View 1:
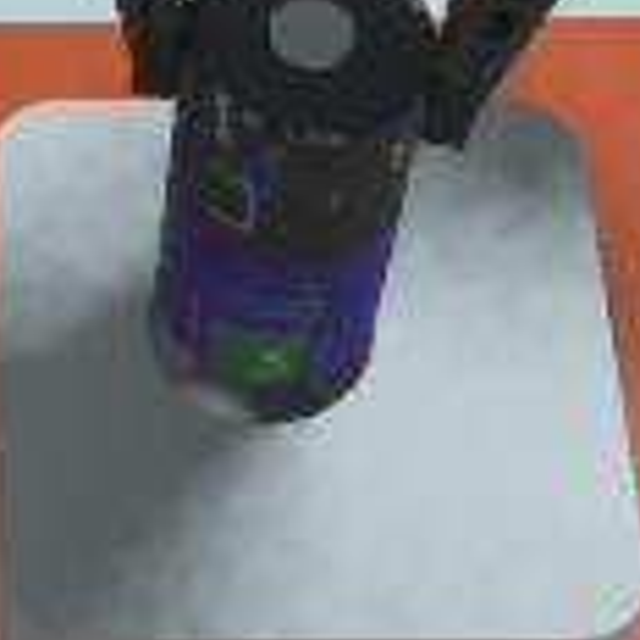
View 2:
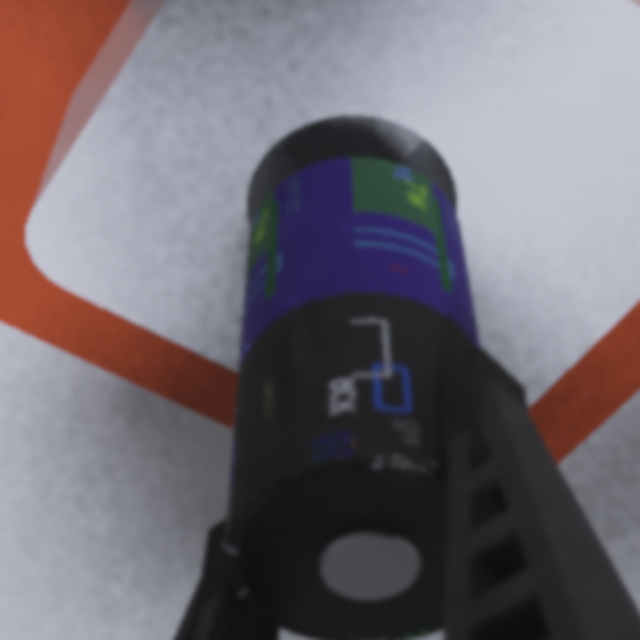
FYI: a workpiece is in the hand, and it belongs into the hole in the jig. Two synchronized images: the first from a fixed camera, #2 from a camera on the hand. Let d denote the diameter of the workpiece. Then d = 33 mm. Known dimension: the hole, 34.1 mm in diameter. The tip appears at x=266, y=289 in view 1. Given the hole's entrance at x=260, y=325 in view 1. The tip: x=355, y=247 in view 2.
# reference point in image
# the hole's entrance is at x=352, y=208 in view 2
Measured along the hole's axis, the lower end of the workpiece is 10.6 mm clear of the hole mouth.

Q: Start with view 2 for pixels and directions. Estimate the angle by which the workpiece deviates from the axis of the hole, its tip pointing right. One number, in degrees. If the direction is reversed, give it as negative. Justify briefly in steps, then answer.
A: Tip at x=355, y=247
50 mm back along its center line: x=366, y=488
If it were straight, that would be at x=365, y=486
The difference has a component of 0.6 px right
At about 8.28 px/mm, that's 0.6 / 8.28 = 0.1 mm
Its tail end leans asin(0.1 / 50) = 0° that way
Answer: 0
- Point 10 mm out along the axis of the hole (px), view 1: x=266, y=289
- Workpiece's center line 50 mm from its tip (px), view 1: x=301, y=87
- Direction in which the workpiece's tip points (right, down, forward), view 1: [0.05, 0.55, 0.83]
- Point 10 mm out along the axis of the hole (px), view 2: x=353, y=244
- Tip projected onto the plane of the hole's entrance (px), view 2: x=354, y=209
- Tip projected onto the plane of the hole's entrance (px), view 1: x=259, y=328

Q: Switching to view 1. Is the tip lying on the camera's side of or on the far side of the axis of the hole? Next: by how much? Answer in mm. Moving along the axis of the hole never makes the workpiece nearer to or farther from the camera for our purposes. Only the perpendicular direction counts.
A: Camera's side, 0.4 mm
